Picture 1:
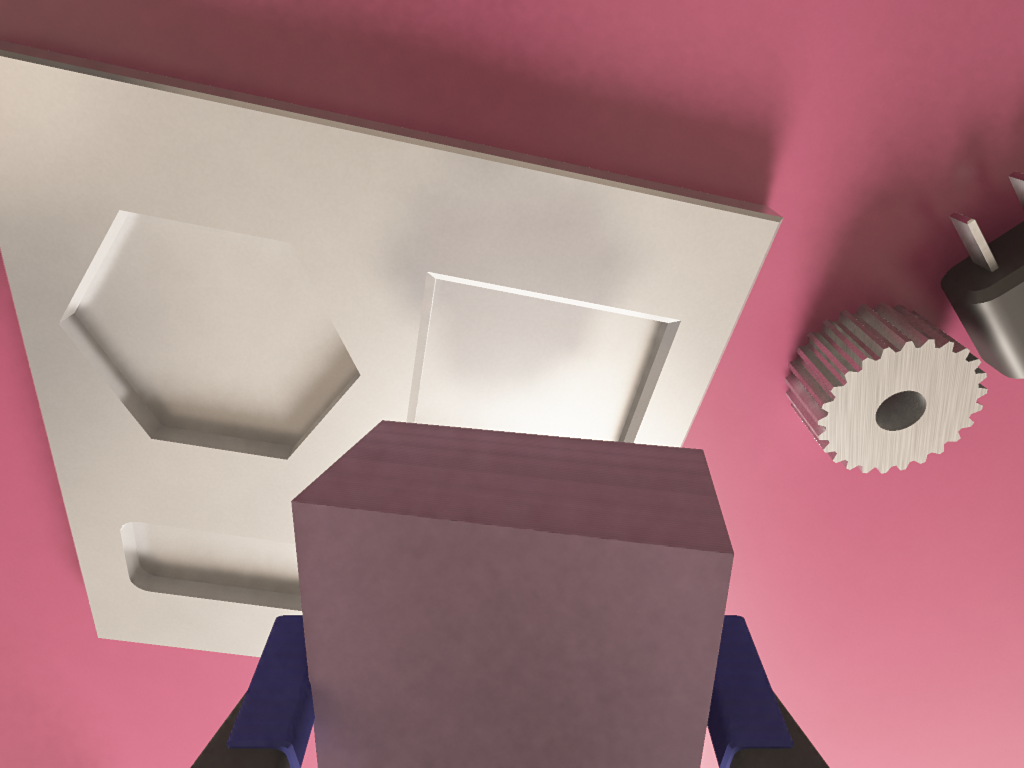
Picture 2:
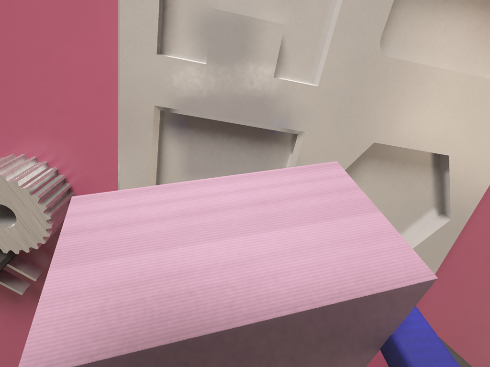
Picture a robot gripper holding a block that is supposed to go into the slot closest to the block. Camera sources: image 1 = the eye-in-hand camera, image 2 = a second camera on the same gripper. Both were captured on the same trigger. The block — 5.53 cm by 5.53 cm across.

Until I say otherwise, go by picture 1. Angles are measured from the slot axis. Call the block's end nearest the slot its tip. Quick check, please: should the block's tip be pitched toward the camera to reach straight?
Yes
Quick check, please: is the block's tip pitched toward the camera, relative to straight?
No
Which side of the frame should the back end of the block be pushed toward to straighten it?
Right
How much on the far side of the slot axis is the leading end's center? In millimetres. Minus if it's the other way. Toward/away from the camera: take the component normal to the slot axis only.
3.6
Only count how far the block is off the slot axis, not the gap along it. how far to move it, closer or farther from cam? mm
closer, 3.6 mm
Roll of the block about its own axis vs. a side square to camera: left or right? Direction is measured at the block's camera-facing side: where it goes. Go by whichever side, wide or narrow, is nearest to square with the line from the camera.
left
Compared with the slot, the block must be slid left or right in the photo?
Right
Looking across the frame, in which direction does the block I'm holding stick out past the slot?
To the left.
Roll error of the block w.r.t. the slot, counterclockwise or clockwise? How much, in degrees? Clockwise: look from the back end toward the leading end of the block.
11° counterclockwise
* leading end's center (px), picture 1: (530, 572)
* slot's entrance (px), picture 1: (528, 404)
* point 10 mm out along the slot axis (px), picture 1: (529, 426)
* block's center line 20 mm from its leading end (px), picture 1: (509, 648)
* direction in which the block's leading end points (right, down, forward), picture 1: [0.19, -0.30, 0.94]
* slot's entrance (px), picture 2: (220, 186)
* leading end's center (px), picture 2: (220, 257)
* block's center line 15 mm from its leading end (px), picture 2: (232, 310)
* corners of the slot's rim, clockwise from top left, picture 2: (159, 111), (299, 135), (268, 245), (152, 231)
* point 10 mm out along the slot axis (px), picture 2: (220, 197)
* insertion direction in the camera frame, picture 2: [-0.06, -0.44, 0.90]
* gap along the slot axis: 51.7 mm
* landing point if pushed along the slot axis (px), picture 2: (222, 179)
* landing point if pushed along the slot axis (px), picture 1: (524, 416)
